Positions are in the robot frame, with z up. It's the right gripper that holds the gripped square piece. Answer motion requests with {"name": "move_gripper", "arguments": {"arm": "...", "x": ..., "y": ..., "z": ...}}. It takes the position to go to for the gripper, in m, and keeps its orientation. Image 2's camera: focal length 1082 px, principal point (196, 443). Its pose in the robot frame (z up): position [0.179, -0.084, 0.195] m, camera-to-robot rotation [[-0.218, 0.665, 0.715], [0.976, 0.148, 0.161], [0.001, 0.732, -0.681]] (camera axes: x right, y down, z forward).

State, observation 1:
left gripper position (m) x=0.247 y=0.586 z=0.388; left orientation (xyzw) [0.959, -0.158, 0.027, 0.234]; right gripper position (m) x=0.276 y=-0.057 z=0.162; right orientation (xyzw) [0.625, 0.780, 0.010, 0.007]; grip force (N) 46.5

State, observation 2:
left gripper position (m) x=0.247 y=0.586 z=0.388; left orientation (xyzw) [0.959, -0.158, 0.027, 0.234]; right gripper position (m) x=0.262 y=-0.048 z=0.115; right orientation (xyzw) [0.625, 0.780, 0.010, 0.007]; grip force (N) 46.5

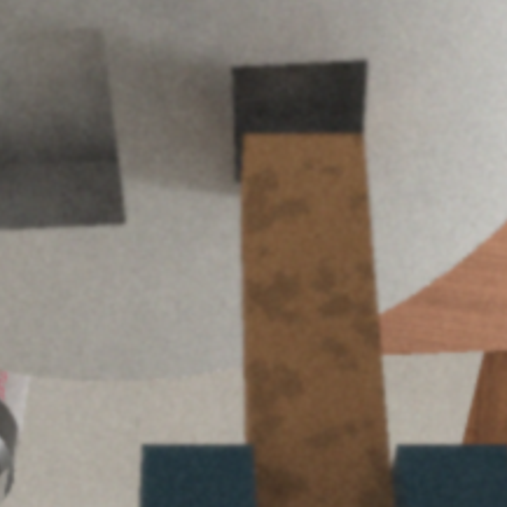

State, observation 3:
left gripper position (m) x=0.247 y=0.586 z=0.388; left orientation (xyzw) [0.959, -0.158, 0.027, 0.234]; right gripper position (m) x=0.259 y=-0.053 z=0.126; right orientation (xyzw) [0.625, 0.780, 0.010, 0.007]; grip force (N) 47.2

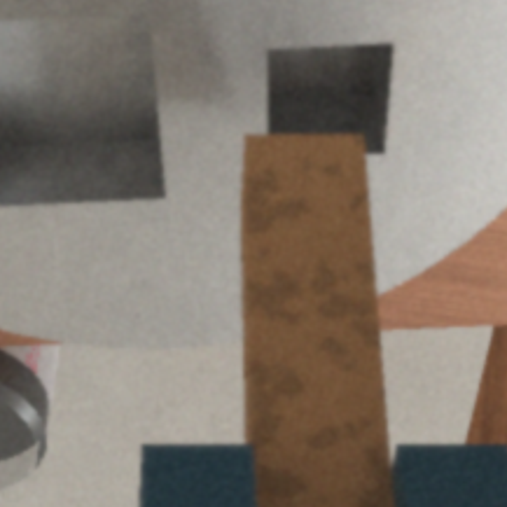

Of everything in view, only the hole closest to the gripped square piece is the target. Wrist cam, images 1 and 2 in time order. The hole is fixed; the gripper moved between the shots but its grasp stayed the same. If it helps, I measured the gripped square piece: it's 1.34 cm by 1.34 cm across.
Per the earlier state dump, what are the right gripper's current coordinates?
x=0.259 y=-0.053 z=0.126
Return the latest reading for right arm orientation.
[0.625, 0.780, 0.010, 0.007]
